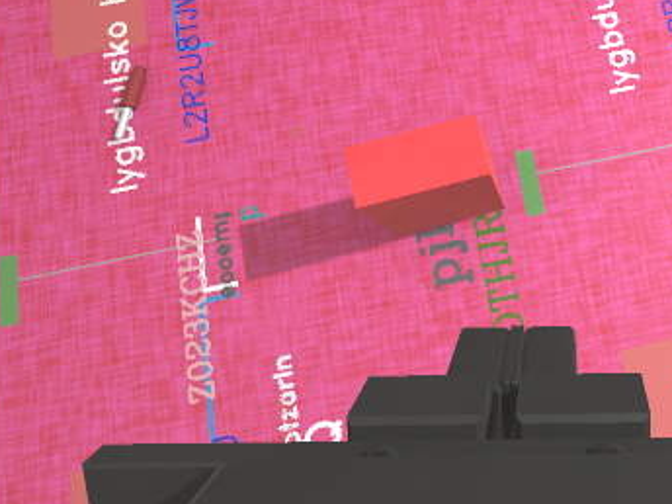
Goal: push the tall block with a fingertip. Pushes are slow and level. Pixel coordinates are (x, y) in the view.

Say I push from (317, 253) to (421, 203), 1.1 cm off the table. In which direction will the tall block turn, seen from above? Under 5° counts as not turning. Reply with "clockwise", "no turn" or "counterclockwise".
no turn
